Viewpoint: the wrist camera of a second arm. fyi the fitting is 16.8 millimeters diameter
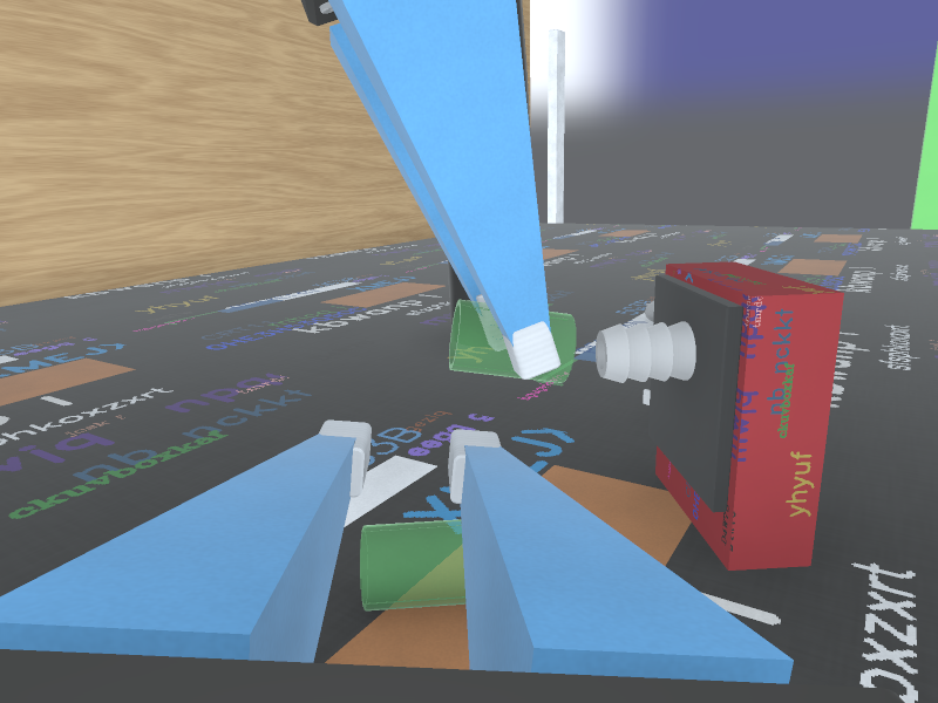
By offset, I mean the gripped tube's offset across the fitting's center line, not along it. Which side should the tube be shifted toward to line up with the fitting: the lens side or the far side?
the lens side
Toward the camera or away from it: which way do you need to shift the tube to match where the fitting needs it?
Toward
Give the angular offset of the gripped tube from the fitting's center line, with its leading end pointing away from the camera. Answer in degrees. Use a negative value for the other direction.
5
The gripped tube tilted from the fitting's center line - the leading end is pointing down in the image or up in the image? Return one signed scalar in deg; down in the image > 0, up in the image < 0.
9
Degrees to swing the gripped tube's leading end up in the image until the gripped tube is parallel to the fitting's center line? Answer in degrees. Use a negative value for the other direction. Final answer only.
9
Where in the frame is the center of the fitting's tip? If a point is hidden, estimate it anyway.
(601, 354)
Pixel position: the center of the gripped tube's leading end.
(565, 348)
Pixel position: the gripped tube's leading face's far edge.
(556, 348)
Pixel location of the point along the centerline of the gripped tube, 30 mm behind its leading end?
(463, 335)
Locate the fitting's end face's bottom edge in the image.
(602, 377)
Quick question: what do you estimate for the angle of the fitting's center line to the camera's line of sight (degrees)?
76°
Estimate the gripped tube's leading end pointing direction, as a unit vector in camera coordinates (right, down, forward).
[0.98, 0.12, 0.13]
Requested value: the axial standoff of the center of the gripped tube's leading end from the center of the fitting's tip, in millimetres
9.1 mm
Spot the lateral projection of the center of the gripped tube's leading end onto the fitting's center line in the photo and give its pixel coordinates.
(569, 355)
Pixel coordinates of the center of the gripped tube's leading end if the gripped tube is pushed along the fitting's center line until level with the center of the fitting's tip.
(596, 347)
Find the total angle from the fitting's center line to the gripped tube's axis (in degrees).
11°
